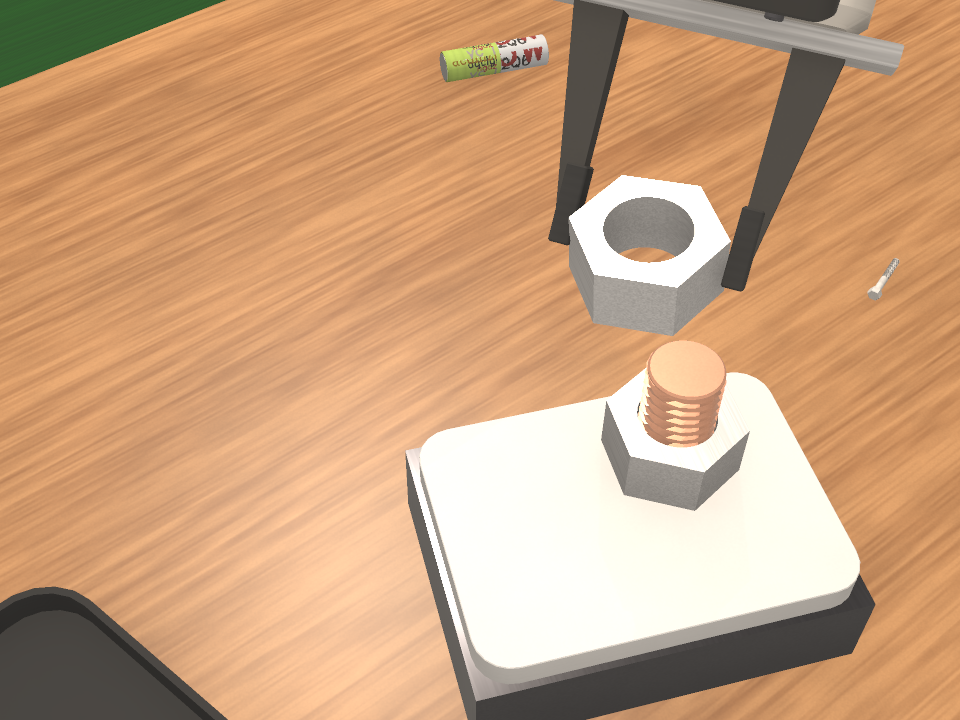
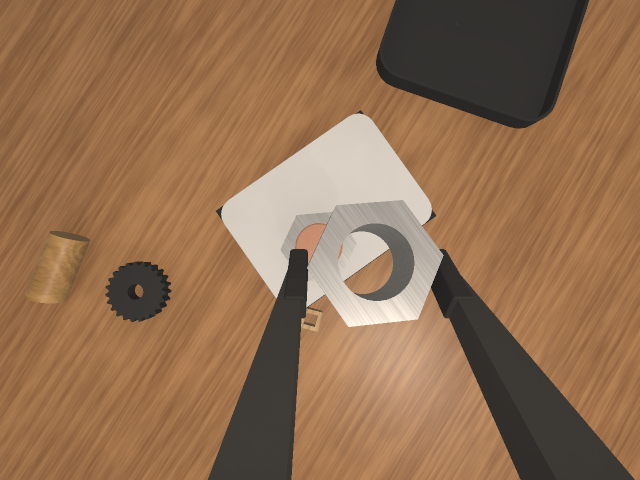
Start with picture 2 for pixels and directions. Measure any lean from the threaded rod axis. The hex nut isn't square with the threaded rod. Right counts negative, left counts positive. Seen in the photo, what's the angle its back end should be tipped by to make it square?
3°

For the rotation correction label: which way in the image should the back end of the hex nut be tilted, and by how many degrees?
Left, 3°

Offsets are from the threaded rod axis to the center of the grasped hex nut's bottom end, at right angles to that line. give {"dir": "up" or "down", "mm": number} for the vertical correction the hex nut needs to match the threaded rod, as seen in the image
{"dir": "up", "mm": 6}

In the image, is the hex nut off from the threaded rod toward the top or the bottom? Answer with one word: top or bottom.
bottom

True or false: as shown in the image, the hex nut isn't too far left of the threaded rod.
True

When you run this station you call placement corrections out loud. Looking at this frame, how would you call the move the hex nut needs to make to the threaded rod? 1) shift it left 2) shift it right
1

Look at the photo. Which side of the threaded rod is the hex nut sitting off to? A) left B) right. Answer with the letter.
B

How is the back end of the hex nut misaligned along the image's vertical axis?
Tilted up

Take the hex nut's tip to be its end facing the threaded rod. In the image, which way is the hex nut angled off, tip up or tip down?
Tip down
